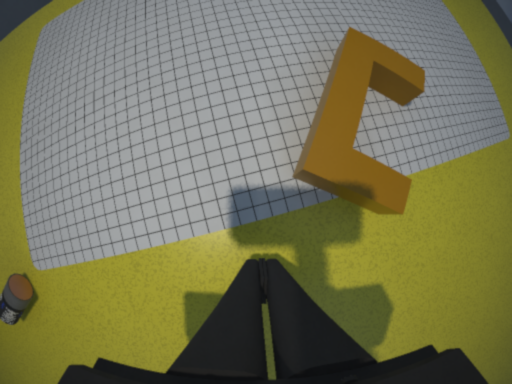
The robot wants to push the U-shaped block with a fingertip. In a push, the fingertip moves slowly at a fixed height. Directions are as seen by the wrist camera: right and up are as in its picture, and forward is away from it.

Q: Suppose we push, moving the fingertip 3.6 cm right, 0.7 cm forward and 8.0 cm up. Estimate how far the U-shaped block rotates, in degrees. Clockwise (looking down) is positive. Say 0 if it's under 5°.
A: 12

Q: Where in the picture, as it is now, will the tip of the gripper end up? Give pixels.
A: (326, 117)

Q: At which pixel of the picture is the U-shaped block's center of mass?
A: (360, 110)

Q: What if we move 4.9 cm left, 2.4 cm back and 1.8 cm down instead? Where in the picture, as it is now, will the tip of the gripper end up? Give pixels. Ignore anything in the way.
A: (154, 317)

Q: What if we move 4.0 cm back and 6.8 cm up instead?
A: (264, 105)

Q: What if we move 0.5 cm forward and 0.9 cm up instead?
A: (261, 251)
